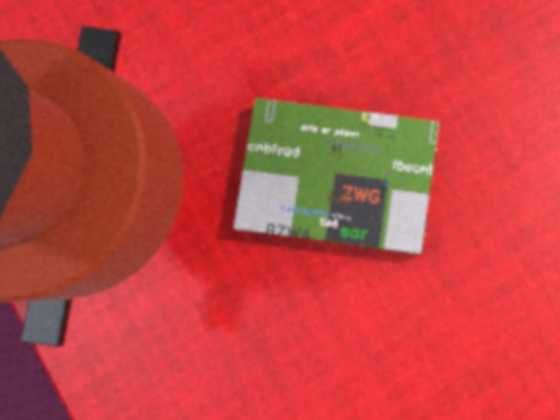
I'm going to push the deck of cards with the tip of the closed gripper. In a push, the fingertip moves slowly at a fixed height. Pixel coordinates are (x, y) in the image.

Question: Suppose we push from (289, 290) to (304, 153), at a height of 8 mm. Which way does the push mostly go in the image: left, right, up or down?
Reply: up

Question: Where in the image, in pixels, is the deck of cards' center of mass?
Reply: (339, 176)

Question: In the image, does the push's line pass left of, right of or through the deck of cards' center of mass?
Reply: Left of it

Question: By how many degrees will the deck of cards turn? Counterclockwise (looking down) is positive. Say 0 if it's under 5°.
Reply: -37
